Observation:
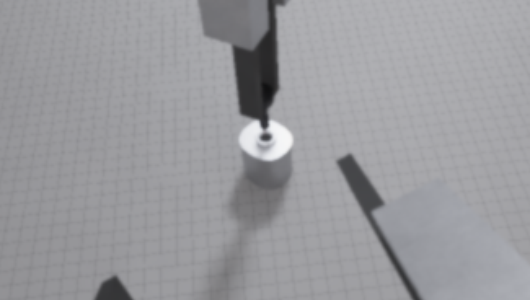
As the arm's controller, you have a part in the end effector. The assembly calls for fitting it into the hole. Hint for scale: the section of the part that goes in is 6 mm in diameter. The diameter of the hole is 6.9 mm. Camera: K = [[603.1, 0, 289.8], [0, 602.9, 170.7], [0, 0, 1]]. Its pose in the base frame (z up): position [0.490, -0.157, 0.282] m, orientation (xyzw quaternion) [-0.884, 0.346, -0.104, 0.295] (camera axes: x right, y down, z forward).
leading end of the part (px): (264, 126)
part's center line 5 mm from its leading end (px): (264, 120)
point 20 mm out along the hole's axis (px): (263, 111)
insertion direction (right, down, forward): [0.02, 0.59, 0.80]
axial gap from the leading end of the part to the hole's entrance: 8.4 mm
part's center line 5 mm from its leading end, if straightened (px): (264, 119)
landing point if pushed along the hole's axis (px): (265, 136)
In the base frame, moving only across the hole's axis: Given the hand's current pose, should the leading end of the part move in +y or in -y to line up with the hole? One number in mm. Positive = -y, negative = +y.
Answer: 0.0
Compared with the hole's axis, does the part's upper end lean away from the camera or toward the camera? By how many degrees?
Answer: Hard to tell from this view: somewhere between 14° toward and 16° away. A closer look or another angle would help.
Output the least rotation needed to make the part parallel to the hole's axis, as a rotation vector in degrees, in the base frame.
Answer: [-2, 6, 0]
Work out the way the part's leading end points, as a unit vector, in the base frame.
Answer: [0.10, 0.04, -0.99]
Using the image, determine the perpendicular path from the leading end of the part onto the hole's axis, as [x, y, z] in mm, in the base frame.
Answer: [0.0, 0.0, 0.0]
